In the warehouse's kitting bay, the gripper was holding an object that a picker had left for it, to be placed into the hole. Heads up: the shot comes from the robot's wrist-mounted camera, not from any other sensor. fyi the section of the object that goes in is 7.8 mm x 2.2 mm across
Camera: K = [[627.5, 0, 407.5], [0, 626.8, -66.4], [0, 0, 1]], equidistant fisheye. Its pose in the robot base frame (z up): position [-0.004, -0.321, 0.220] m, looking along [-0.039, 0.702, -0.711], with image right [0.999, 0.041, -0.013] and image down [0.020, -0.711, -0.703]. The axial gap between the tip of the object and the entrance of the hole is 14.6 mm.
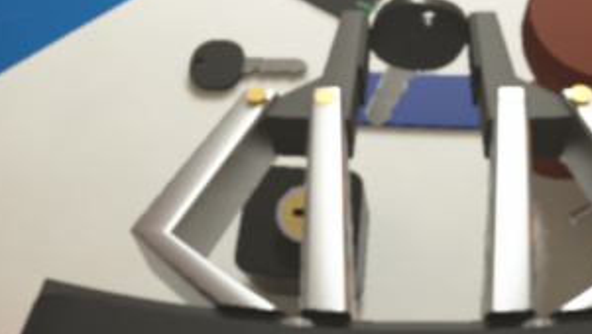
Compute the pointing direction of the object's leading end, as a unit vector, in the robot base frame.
[-0.32, -0.17, -0.93]

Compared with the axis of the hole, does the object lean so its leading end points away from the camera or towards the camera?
towards

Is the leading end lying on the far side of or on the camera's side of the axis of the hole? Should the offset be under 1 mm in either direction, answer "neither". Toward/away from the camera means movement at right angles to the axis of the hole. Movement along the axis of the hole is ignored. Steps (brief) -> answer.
Leading end at (375, 122), hole at (306, 213)
Gap along the axis ≈ 14.6 mm
Pushed straight in, it lands at (378, 143)
Its miss has a component of 50.8 px away from the camera
Scale that way ≈ 2.93 px/mm
Offset = 50.8 / 2.93 = 17.3 mm
Answer: far side

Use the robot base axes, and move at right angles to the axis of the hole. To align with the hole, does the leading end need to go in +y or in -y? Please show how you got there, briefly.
Move right ≈ -27.1 mm, along [0.95, 0.33, 0.00]
Move away from the camera ≈ -17.3 mm, along [-0.33, 0.95, 0.00]
y: -27.1 × 0.33 + -17.3 × 0.95 = -25.4 mm
Answer: -y

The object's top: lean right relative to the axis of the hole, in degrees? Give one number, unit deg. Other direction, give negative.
21

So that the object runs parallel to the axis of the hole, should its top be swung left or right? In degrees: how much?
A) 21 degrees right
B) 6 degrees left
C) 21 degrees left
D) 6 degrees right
C
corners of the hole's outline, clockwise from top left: (293, 207), (320, 210), (319, 218), (292, 216)
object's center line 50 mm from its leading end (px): (433, 5)
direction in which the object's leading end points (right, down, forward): [-0.32, 0.77, 0.55]
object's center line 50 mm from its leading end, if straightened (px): (363, 23)
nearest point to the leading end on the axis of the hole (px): (298, 196)
